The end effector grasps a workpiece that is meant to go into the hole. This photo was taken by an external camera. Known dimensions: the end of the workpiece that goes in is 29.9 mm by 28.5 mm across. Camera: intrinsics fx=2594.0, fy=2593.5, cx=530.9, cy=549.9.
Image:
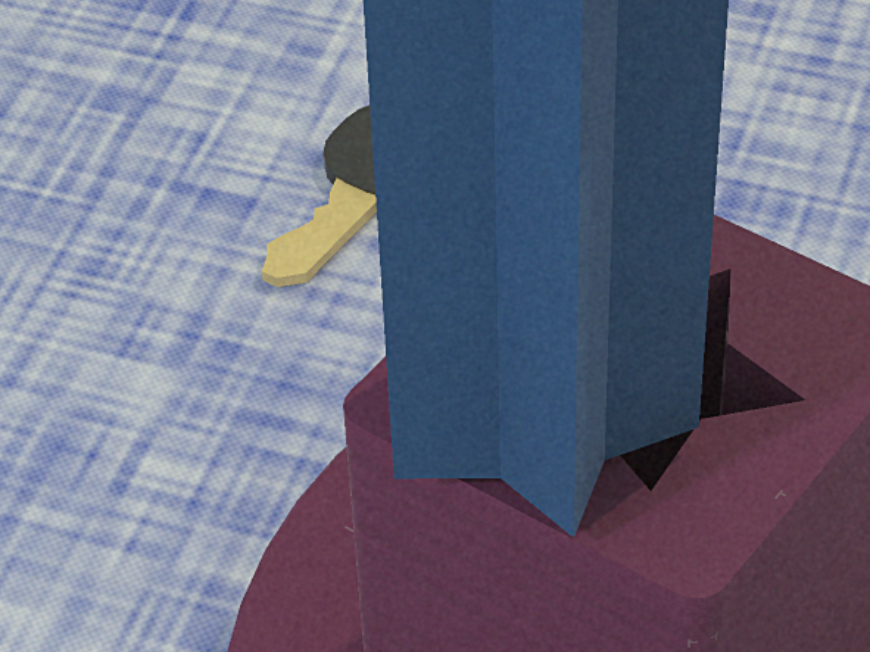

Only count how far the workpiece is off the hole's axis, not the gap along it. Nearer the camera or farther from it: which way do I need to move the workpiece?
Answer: Farther from it.
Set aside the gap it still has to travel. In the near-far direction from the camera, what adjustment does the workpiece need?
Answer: Move it farther from the camera.
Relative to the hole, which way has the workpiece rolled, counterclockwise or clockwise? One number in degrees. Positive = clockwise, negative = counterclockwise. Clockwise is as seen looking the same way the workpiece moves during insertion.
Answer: -11
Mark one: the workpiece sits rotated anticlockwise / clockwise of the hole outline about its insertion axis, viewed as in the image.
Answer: anticlockwise
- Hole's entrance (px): [642, 365]
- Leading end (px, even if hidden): [536, 424]
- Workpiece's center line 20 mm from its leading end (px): [536, 275]
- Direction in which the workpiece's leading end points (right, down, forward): [0.00, 0.64, 0.77]
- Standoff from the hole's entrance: 1.4 mm
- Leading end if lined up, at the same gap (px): [642, 355]
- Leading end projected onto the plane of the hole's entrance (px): [536, 434]
